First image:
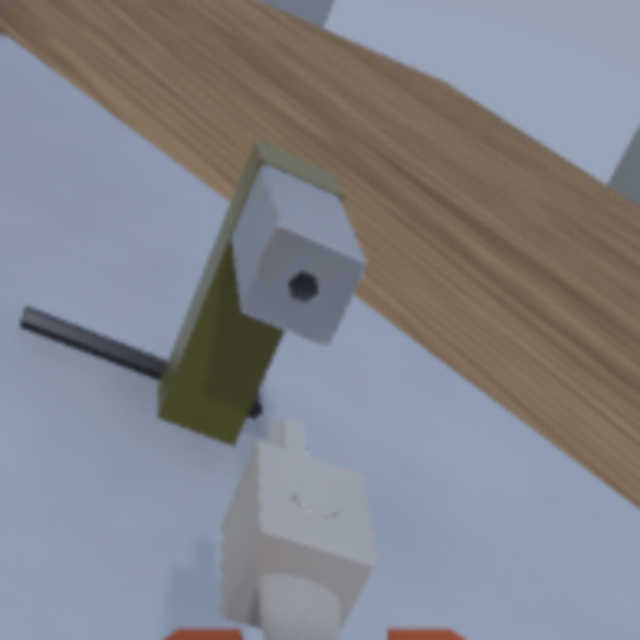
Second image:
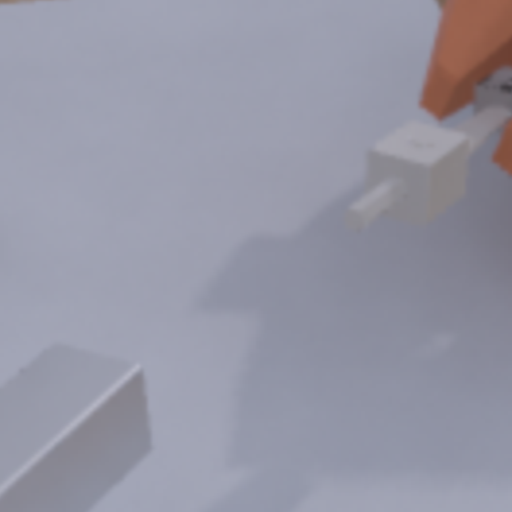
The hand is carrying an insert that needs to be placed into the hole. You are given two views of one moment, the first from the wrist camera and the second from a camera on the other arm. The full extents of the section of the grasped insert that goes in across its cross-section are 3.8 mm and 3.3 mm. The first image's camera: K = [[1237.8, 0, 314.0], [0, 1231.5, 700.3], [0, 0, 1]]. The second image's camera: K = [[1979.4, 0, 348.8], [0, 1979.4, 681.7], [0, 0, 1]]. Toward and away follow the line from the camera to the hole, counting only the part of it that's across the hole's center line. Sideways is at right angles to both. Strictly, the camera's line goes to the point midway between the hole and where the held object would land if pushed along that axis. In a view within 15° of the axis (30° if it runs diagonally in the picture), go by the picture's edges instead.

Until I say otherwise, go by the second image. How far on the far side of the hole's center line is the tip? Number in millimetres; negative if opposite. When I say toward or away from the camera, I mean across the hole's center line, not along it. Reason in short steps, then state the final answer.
The second image: tip at (353, 220), hole at (104, 396)
The first image: tip at (287, 433), hole at (303, 287)
Let g be the gap along the axis, d the offset away from the second image's camera, and s the offset downward in the second image
s ≈ 5.1 mm
In the second image it looks 43.8 mm out along the axis: 0.74 g - 0.67 d + 0.01 s = 43.8
In the first image it looks 12.9 mm out along the axis: 0.31 g + 0.95 d + 0.07 s = 12.9
Solving: g = 54.9 mm, d = -4.7 mm
=> -4.7

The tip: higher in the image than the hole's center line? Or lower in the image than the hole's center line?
lower

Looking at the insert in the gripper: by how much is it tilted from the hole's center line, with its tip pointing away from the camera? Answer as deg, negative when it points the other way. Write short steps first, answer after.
Tip at (353, 220)
50 mm back along its center line: (501, 110)
If it were straight, that would be at (499, 85)
The difference has a component of 14.0 px away from the camera
At about 5.3 px/mm, that's 14.0 / 5.3 = 2.6 mm
Its back end leans asin(2.6 / 50) = 3° that way, so its tip points toward the camera
=> -3

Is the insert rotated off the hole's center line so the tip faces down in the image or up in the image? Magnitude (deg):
up, 4 degrees

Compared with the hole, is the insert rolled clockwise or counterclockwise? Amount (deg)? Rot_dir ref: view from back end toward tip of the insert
Unclear from this view: somewhere between 11 degrees clockwise and 17 degrees counterclockwise. A closer look or another angle would help.

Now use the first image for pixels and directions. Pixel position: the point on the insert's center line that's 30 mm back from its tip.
(299, 610)

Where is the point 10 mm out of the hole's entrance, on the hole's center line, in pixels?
(310, 311)

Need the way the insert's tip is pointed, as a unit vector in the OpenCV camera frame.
[-0.05, -0.64, 0.76]

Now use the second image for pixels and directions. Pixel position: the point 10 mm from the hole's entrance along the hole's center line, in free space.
(146, 358)

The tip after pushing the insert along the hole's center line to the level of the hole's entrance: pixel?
(150, 409)

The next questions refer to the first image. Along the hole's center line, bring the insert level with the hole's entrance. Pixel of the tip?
(256, 267)

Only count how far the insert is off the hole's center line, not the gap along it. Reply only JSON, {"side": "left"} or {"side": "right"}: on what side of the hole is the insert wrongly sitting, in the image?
{"side": "left"}

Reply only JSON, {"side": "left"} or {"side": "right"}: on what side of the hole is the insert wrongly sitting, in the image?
{"side": "left"}

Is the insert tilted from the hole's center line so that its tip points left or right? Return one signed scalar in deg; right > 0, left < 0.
3

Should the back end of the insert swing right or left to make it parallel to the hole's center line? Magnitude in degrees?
right, 3 degrees
